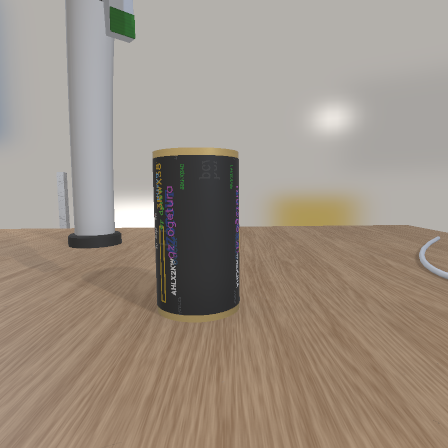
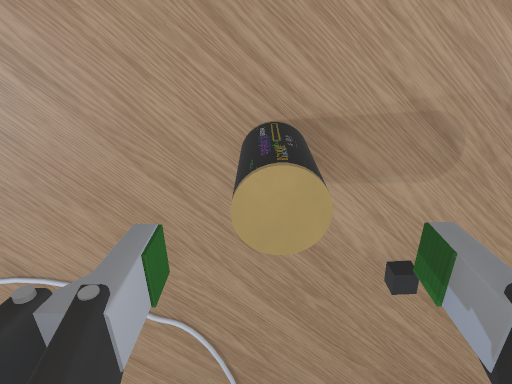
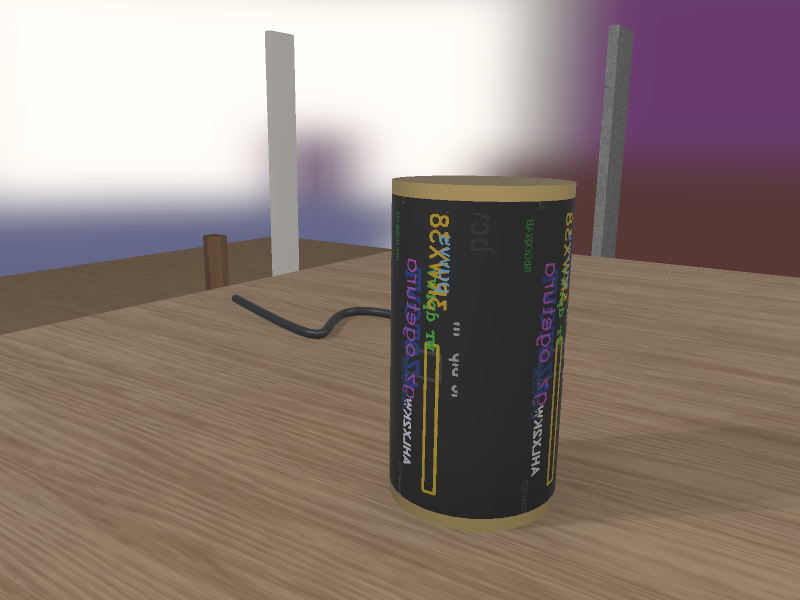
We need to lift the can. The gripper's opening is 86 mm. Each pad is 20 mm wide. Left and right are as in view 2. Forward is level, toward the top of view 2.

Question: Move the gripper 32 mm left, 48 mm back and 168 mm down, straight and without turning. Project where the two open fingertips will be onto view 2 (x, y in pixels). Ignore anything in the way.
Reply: [187, 183] and [284, 182]

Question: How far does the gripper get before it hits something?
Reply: About 95 mm
